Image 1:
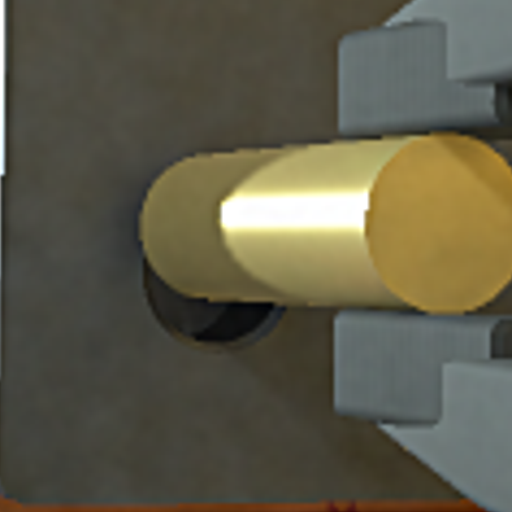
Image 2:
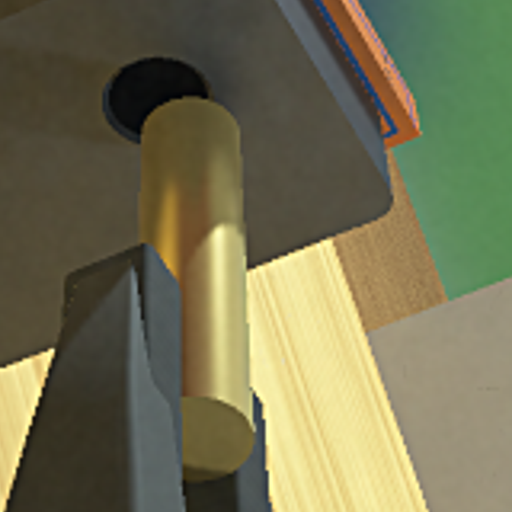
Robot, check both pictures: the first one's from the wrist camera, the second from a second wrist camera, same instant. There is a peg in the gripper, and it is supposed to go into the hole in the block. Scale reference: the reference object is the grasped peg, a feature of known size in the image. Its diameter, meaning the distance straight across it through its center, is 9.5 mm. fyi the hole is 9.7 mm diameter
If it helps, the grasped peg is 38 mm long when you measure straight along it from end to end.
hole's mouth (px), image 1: (219, 272)
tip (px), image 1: (208, 226)
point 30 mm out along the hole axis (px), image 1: (392, 277)
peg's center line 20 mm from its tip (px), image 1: (320, 225)
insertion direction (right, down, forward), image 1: [-0.34, 0.02, 0.94]
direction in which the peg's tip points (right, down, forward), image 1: [-0.35, 0.02, 0.94]
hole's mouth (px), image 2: (158, 102)
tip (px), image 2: (190, 137)
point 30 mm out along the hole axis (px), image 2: (157, 321)
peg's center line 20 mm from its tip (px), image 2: (192, 281)
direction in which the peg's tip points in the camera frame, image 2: [0.01, -0.51, 0.86]
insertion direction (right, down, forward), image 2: [0.00, -0.51, 0.86]
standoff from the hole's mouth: 3.2 mm
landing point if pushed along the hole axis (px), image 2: (190, 116)
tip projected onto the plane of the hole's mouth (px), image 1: (193, 226)

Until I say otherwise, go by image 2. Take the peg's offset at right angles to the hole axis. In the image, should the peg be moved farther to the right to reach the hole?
No

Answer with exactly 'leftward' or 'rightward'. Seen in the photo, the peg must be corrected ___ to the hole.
leftward

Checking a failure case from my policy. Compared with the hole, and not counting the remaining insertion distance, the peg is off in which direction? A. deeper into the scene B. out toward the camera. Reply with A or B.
A

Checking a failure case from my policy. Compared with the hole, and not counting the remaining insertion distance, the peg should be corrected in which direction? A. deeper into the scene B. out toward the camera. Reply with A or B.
B

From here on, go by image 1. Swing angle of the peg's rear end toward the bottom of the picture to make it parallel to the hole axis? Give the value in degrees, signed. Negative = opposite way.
0
